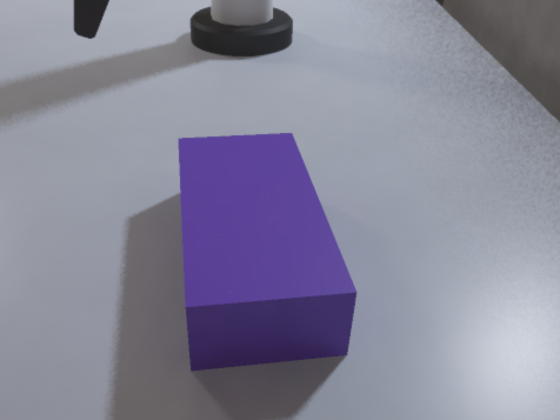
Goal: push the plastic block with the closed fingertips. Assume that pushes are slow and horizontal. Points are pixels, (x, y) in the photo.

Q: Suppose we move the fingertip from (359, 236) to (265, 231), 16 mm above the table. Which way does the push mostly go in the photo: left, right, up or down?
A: left

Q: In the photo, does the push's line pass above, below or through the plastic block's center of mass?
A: Through it

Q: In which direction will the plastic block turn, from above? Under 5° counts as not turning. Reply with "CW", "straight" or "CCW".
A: straight
